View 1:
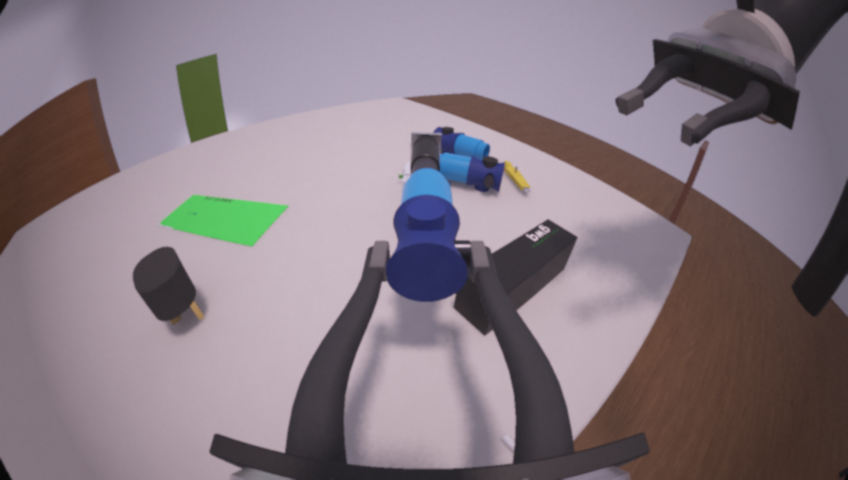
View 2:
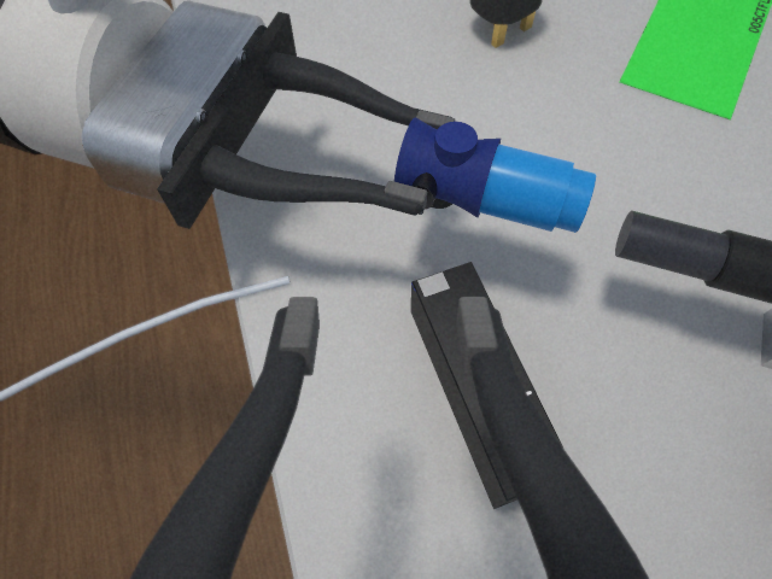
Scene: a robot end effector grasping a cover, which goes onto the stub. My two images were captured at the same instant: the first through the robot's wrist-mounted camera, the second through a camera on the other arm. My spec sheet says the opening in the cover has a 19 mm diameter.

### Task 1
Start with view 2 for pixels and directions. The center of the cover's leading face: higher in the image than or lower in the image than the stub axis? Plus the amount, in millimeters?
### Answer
higher, 7.1 mm
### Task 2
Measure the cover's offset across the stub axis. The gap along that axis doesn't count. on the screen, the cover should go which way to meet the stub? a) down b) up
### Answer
a
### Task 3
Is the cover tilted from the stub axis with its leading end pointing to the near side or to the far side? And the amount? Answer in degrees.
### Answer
0°
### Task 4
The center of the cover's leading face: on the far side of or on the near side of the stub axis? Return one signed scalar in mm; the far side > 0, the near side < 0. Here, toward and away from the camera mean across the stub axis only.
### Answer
-10.7
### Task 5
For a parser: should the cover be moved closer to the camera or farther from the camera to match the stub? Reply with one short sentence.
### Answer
It should be moved farther from the camera.
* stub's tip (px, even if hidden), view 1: (424,191)
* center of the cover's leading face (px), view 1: (426,186)
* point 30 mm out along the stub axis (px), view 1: (424,217)
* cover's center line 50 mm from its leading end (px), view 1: (426,243)
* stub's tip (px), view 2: (623,233)
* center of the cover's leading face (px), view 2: (585,203)
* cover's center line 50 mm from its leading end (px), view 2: (453,169)
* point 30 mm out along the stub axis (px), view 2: (545,213)
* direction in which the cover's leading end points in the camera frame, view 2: [0.95, 0.28, -0.17]
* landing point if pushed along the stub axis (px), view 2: (636,216)
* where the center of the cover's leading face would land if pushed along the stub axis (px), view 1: (426,172)
